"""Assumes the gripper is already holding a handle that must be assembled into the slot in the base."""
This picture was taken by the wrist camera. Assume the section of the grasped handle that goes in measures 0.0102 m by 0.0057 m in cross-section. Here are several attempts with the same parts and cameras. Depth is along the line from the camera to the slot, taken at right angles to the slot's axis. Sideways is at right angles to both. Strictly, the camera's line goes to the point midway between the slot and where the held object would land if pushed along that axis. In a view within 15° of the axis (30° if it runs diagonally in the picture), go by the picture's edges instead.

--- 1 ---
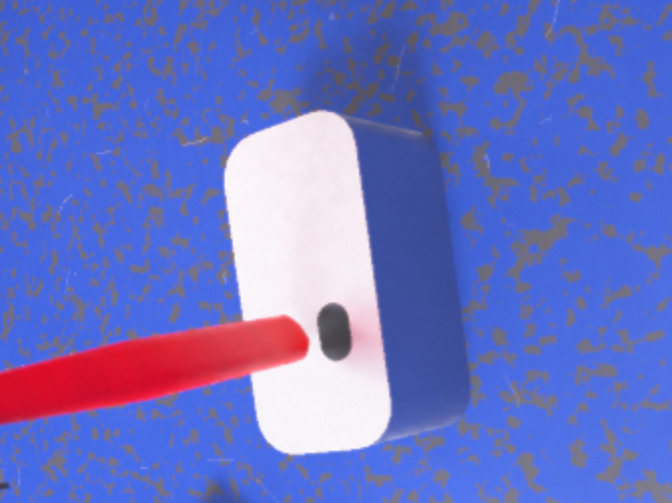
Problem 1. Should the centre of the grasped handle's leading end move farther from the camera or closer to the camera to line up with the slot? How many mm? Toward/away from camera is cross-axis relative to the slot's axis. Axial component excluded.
Closer, 5.4 mm

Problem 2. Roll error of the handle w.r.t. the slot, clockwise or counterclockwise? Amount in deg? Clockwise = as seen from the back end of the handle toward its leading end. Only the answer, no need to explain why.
Counterclockwise, 25°

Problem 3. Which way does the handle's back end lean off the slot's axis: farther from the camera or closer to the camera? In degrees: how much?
Closer, 6°

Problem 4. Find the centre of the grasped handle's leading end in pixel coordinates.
(298, 336)

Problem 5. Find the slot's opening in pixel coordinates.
(334, 332)

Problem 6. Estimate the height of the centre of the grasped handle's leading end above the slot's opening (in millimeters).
4.7 mm

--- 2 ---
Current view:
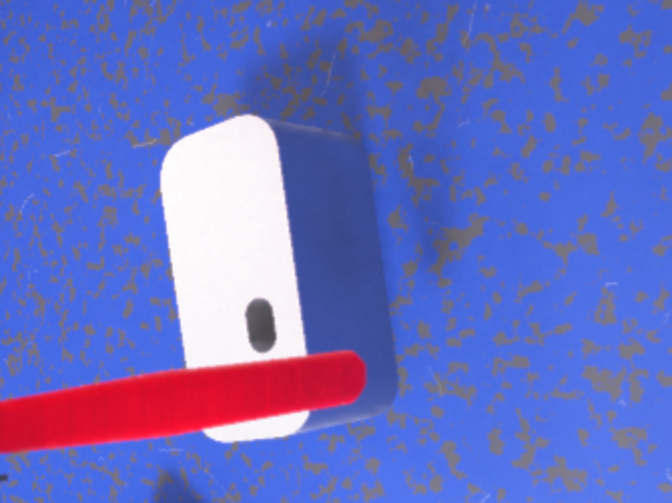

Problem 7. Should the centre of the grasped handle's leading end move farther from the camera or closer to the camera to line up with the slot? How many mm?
Farther, 23.4 mm

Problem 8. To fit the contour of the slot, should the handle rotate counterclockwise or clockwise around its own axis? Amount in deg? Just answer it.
Counterclockwise, 12°

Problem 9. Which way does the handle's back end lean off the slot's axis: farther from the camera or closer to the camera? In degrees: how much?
Farther, 1°

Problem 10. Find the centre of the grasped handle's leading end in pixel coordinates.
(358, 375)

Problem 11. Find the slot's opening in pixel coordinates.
(260, 325)

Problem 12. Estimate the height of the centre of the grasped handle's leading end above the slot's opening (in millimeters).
2.0 mm

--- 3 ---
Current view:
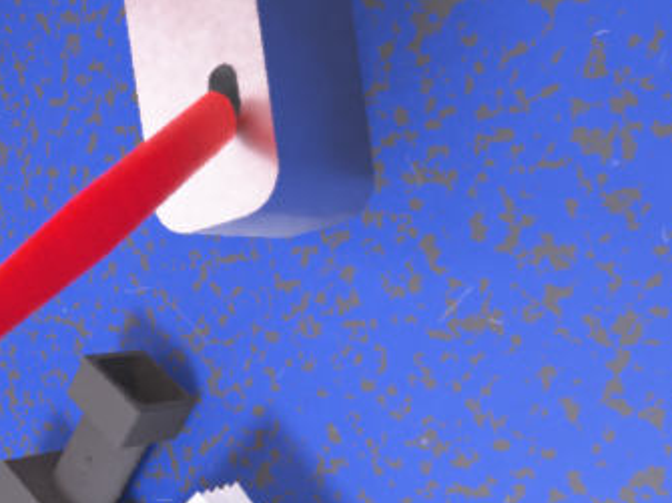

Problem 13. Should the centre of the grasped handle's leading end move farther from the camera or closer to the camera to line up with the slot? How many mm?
Farther, 2.5 mm

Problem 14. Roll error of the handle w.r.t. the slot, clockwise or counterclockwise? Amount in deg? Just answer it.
0°

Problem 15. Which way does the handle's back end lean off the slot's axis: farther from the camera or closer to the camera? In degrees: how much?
Closer, 20°

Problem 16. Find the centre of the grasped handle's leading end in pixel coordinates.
(225, 111)

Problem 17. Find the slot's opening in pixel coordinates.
(223, 95)

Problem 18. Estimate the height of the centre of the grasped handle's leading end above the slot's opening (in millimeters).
1.6 mm

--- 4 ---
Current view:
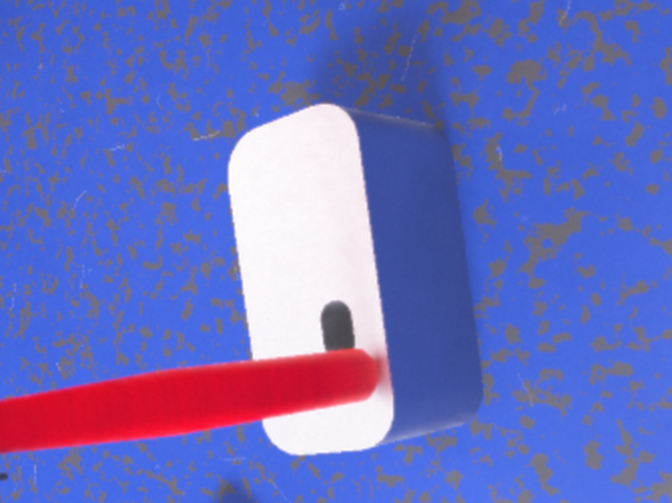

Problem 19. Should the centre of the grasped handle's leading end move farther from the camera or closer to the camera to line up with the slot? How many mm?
Farther, 6.5 mm

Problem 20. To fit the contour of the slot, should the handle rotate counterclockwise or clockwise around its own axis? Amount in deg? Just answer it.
0°

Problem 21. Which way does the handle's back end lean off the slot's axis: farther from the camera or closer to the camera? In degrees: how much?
0°

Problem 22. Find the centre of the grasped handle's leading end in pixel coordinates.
(370, 373)

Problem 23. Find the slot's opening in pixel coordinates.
(337, 330)

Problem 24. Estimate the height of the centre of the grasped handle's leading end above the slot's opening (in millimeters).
0.2 mm

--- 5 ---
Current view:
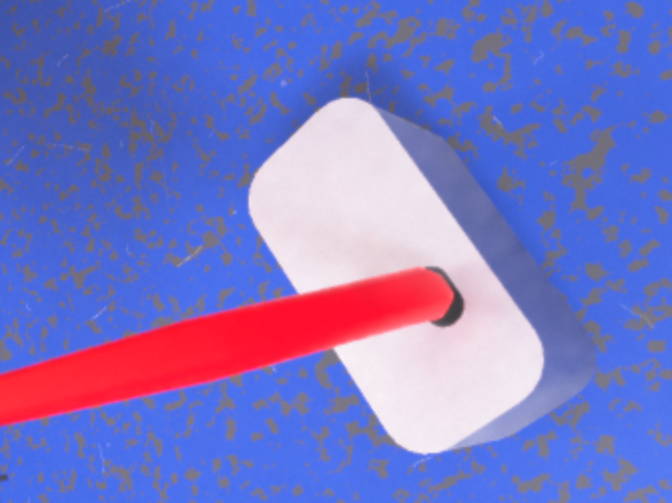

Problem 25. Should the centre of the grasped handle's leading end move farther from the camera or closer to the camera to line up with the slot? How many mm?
Farther, 1.3 mm

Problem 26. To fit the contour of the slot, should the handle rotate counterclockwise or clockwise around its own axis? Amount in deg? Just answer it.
Clockwise, 2°

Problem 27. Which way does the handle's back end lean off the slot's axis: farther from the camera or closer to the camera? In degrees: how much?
Farther, 15°

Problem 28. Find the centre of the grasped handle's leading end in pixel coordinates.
(440, 289)

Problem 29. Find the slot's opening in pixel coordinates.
(436, 296)

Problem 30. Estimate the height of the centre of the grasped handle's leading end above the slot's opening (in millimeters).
2.2 mm

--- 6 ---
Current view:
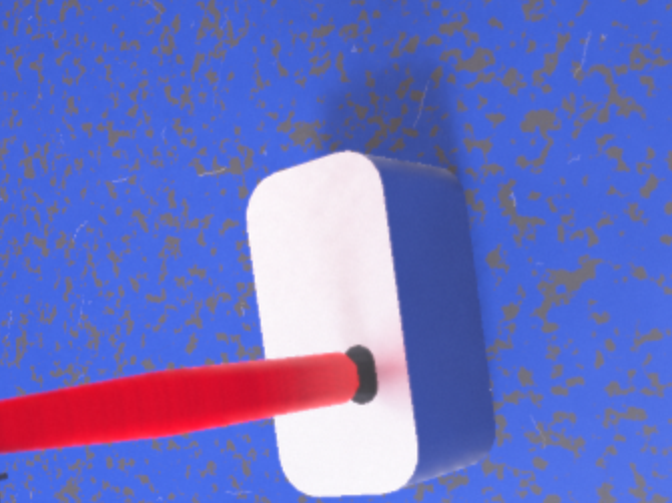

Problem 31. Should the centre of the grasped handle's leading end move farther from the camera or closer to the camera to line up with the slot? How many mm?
0.0 mm

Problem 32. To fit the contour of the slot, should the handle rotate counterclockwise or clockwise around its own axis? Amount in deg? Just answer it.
0°

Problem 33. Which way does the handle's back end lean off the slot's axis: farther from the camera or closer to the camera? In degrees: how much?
0°

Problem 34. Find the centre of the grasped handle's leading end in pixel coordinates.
(350, 376)

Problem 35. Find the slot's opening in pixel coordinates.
(359, 374)

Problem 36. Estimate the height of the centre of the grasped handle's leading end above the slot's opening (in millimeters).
3.8 mm

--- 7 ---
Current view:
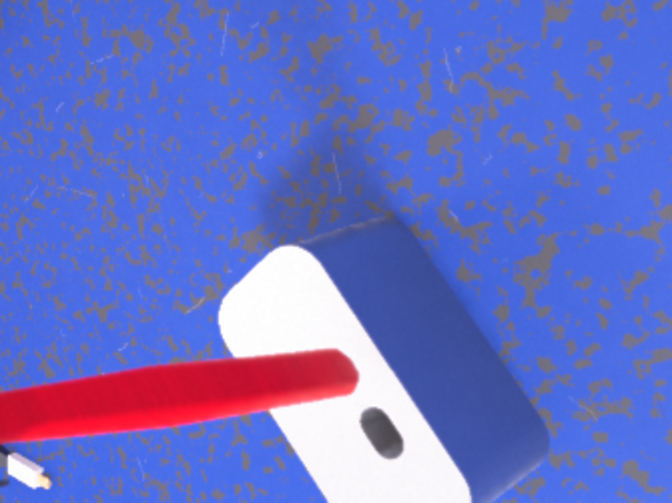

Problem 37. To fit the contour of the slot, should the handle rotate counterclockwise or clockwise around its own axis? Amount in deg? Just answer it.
Clockwise, 1°

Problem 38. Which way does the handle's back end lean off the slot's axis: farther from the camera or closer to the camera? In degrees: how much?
Closer, 8°

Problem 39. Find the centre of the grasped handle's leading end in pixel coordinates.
(349, 370)

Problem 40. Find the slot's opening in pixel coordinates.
(381, 433)

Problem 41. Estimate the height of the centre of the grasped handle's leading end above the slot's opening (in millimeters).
6.5 mm

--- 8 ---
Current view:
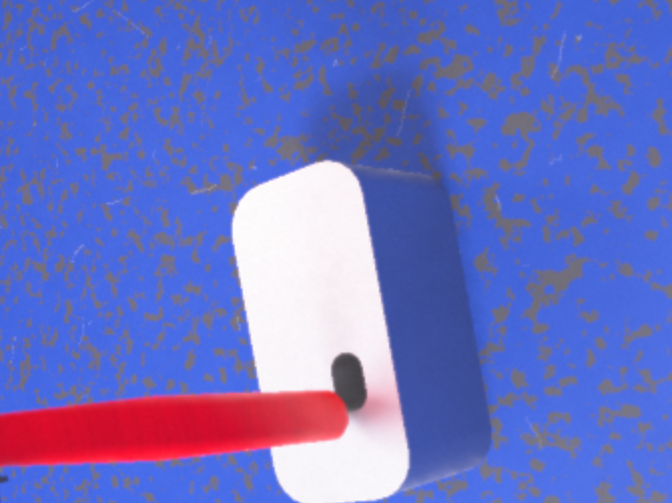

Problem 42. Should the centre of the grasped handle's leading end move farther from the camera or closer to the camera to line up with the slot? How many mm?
Closer, 1.6 mm

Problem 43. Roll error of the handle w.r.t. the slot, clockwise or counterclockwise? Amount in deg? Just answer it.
Counterclockwise, 10°

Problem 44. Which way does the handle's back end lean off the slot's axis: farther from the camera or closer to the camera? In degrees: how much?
Closer, 3°

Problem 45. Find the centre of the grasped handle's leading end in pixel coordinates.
(339, 414)

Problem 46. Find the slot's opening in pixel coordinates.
(348, 381)

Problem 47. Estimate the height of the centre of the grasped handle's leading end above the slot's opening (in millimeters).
2.8 mm
